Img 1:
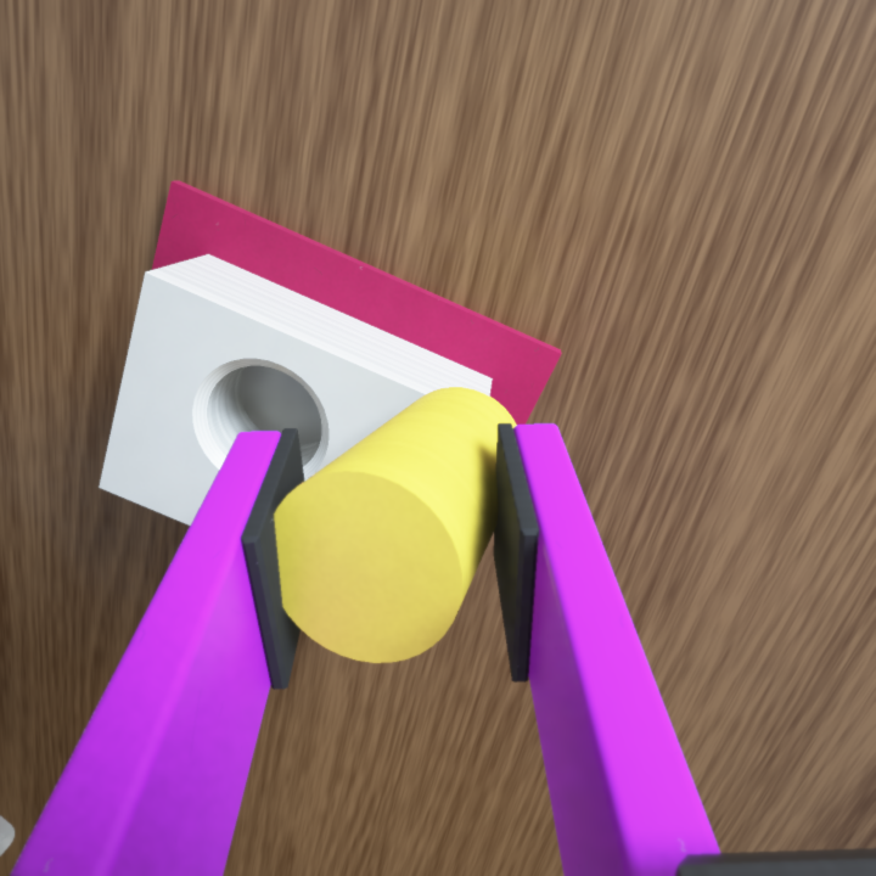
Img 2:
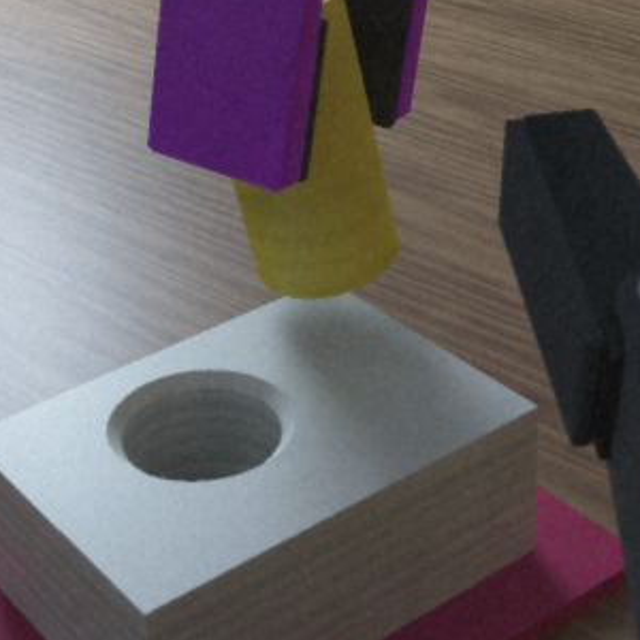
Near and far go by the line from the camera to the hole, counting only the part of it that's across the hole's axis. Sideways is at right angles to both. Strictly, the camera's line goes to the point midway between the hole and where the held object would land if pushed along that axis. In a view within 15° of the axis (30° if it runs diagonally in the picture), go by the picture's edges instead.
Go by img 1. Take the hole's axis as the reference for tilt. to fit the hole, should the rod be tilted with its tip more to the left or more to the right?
left
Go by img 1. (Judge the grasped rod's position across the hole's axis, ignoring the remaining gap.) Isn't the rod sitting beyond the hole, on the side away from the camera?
No
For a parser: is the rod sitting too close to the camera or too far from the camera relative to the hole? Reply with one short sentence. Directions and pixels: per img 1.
It is too close to the camera.
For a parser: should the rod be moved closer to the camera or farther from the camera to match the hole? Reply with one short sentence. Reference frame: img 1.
It should be moved farther from the camera.
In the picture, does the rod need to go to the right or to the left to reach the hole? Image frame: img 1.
It needs to go to the left.
